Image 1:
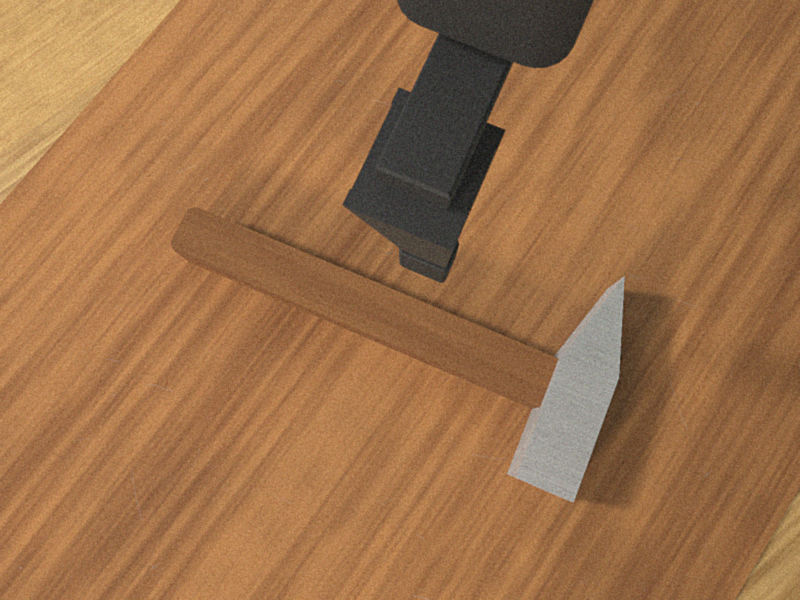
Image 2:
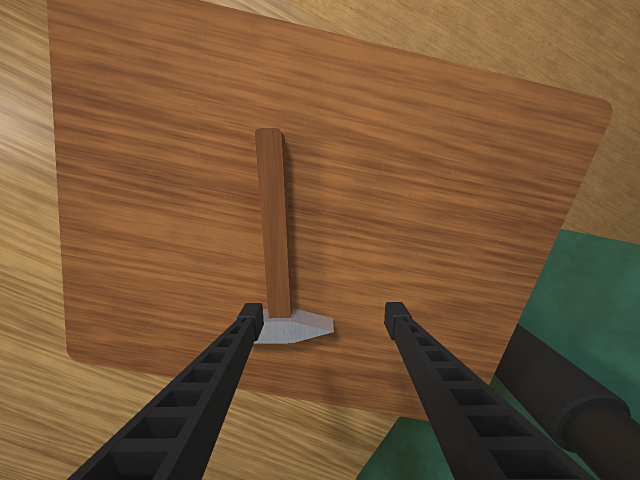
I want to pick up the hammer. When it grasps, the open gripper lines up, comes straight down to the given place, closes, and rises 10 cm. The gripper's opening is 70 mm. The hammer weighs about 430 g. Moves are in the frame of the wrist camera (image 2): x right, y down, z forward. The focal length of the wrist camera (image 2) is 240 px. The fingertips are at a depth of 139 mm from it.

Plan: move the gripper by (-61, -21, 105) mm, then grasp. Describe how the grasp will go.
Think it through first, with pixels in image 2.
Open fingertips: (227, 261) and (296, 260)
Their height above the table: 8 mm
Way in: clear.
The fingers overlap it by 11 mm from their tips.
Width at the pads: 25 mm
Once gripped, the pads press on it about 10° from head-on.
Weight: about 430 g
Center of mass: (278, 315), 60 mm horizontally from the middle of where it's gripped
That's more twist than the pads can resist.
Answer: It swings in the fingers, since they grip too far from its center of mass.

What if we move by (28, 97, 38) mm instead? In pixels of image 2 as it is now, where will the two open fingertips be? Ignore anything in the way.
(312, 430) and (408, 429)

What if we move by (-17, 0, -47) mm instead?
(190, 352) and (374, 351)
